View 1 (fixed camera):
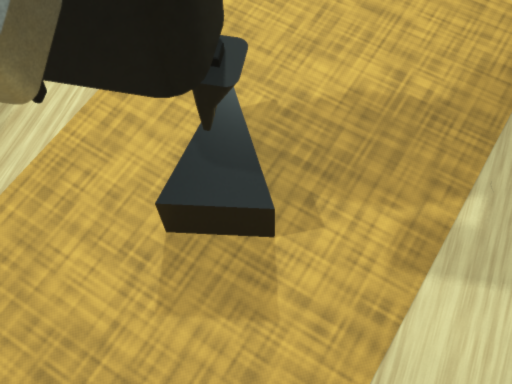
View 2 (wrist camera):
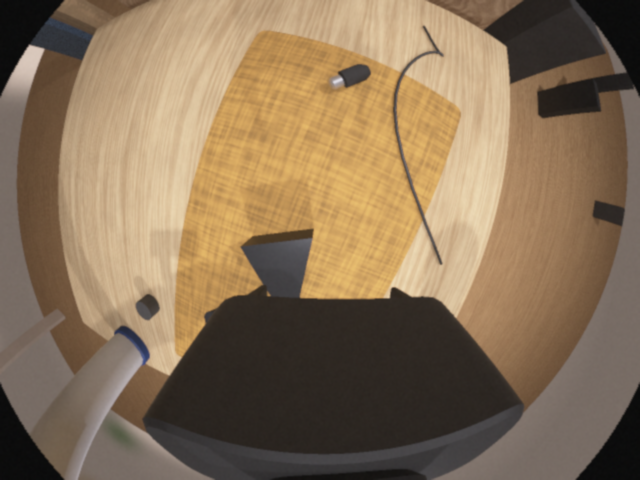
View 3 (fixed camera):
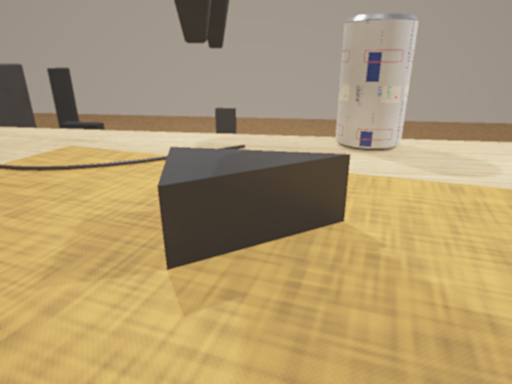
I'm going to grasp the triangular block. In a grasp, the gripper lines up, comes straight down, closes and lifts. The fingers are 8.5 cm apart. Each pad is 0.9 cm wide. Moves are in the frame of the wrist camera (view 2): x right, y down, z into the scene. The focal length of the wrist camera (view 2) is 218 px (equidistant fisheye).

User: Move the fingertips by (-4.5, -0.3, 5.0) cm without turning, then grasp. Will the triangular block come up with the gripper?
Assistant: No

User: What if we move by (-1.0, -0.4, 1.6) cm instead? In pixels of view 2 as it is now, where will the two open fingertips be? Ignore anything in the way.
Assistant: (259, 280) and (371, 283)

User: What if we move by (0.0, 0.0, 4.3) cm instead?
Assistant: (278, 279) and (375, 281)

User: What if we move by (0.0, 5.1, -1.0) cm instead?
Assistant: (268, 361) and (388, 362)

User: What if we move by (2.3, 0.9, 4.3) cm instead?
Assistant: (304, 290) and (398, 290)

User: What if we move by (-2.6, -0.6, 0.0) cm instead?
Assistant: (231, 279) and (353, 284)

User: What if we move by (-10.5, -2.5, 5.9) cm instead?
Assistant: (187, 249) and (261, 252)

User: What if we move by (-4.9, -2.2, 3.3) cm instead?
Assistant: (222, 254) and (320, 258)

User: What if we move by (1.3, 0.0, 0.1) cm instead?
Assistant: (285, 290) and (406, 291)
